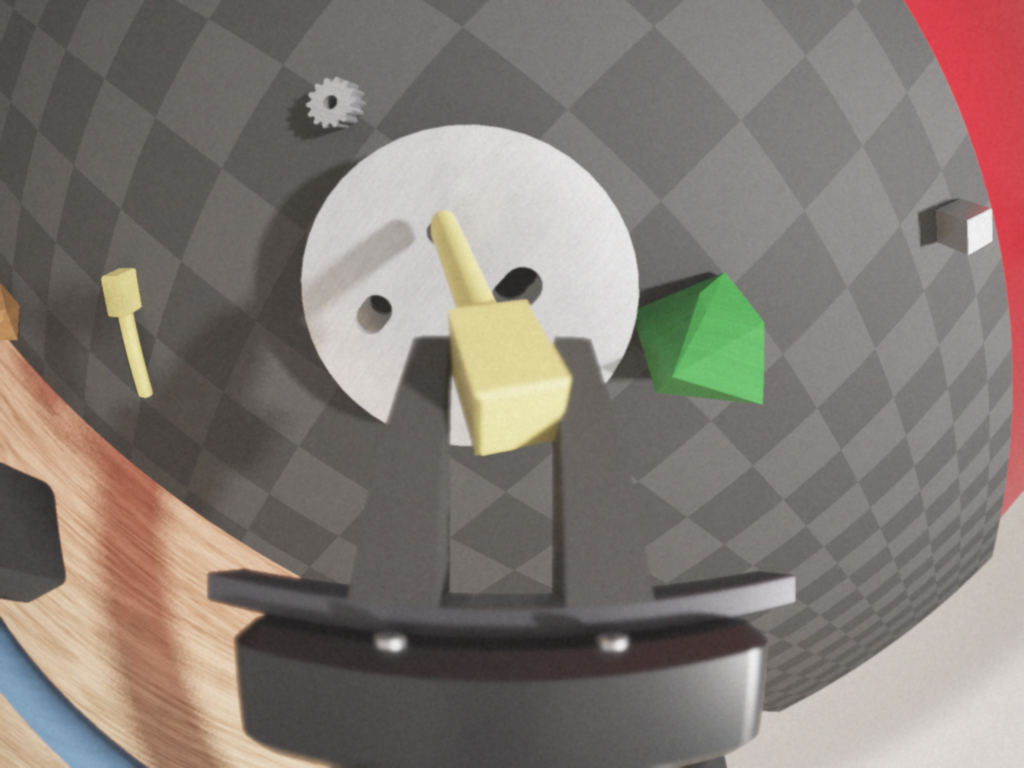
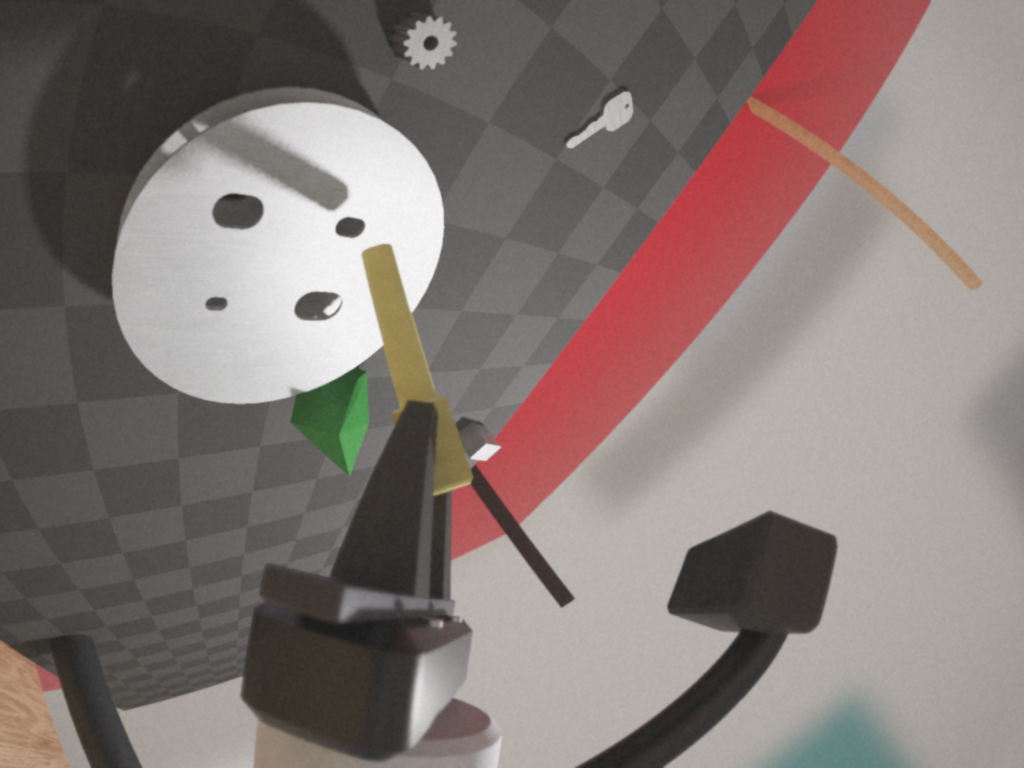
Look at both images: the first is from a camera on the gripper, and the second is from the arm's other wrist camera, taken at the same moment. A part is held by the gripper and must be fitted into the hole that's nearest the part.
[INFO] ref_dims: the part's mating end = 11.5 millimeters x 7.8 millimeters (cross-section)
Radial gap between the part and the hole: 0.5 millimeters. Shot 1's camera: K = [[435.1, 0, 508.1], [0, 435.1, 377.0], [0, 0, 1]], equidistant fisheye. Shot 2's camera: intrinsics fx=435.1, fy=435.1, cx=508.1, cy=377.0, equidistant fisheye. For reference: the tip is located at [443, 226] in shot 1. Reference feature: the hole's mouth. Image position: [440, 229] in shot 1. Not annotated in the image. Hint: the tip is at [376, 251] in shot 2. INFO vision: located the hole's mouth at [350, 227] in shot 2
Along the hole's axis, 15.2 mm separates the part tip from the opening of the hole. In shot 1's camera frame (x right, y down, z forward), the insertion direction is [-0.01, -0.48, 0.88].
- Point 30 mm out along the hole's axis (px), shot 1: [426, 246]
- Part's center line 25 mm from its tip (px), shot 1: [457, 263]
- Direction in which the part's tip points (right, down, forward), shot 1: [-0.28, -0.67, 0.69]
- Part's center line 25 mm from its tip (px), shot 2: [393, 314]
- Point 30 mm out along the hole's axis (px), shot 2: [382, 273]
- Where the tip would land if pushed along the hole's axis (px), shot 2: [361, 229]
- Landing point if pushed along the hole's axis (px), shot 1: [449, 219]
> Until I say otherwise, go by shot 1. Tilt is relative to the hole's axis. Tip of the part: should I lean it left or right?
Right.
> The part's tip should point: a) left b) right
b
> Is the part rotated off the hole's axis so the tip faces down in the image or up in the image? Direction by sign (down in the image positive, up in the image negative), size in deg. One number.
-15
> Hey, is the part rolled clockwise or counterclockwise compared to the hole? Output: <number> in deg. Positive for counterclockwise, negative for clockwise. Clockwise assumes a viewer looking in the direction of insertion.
41
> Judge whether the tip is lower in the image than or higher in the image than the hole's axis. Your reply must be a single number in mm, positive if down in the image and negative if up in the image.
-3.4
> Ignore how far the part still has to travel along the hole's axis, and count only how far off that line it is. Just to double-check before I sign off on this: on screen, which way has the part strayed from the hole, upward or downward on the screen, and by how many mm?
Upward, 3.4 mm
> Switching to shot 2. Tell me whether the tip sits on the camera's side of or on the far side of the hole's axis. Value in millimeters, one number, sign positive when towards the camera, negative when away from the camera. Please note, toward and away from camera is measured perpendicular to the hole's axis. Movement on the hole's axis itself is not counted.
-3.7
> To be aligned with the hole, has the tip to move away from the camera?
No
